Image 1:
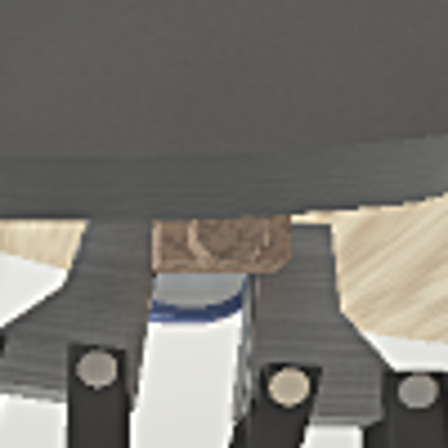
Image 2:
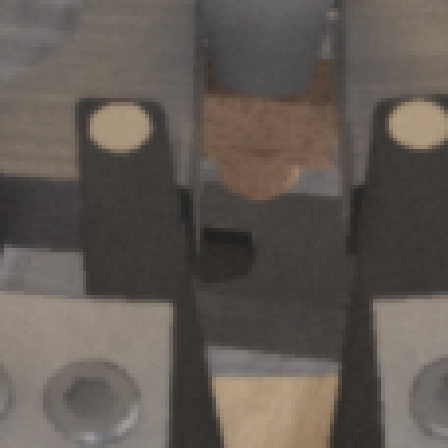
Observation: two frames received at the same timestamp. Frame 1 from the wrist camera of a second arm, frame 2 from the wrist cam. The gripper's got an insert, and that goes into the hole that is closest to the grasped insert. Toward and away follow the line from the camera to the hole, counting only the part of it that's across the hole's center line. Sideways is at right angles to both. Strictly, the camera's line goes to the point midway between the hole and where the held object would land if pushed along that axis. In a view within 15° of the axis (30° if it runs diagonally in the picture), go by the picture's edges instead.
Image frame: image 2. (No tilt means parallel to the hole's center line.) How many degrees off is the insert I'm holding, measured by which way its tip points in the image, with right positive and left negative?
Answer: -3°
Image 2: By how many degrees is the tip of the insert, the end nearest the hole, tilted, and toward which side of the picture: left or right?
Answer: 3° to the left
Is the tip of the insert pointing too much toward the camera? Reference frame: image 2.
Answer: Yes
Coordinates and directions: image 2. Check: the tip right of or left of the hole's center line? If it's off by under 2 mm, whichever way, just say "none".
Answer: right
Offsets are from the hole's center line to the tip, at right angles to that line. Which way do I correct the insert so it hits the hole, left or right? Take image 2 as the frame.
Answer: left
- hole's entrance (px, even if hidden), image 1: (320, 133)
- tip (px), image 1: (231, 226)
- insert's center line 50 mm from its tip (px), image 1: (187, 284)
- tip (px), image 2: (258, 170)
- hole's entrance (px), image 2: (217, 247)
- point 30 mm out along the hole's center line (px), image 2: (204, 151)
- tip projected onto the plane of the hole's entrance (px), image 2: (261, 251)
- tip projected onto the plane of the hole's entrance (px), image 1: (260, 133)
